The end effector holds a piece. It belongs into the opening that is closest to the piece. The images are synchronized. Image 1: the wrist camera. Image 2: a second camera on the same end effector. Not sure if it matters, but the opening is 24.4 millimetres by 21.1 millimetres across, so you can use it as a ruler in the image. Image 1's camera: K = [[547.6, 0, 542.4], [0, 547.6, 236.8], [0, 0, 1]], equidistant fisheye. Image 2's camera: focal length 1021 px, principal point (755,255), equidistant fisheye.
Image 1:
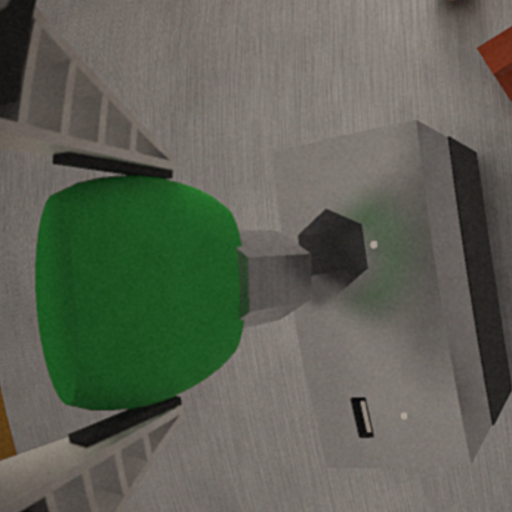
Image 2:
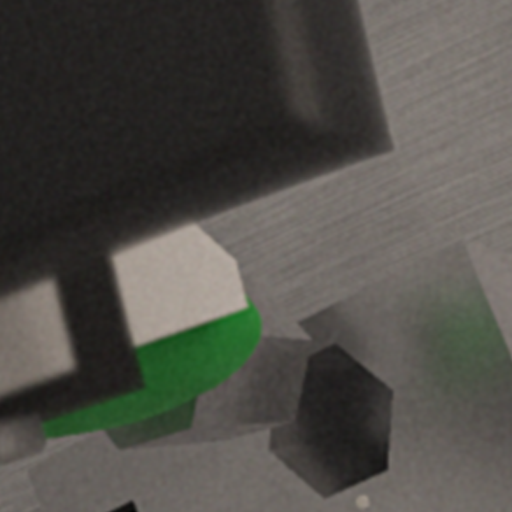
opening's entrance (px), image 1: (331,251)
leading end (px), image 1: (281,275)
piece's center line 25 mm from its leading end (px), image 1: (224,281)
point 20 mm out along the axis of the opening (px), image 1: (295,255)
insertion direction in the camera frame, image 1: [0.10, -0.03, 1.00]
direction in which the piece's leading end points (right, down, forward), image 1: [0.12, 0.00, 0.99]
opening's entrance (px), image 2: (329,421)
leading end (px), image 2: (248,361)
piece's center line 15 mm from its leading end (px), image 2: (193,359)
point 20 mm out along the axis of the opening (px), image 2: (264,430)
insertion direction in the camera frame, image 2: [0.05, 0.08, 1.00]
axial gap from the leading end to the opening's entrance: 10 mm
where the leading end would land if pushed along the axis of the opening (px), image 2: (278,361)
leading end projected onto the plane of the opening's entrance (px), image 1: (298,272)

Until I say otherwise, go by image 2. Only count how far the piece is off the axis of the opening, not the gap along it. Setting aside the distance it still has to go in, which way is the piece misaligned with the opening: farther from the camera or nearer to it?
Farther

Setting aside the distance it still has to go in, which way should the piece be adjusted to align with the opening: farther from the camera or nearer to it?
Nearer

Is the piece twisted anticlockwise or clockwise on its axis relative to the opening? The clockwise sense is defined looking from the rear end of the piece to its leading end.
clockwise

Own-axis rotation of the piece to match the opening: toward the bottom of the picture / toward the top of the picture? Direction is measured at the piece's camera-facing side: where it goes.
up

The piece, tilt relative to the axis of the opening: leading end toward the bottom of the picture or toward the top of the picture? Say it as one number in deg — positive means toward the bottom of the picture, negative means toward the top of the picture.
2

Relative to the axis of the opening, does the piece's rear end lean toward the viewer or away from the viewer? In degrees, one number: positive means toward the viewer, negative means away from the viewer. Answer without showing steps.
1

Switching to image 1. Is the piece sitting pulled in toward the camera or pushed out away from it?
Pushed out away from the camera, 12 mm.

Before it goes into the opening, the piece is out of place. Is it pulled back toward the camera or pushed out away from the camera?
Pushed out
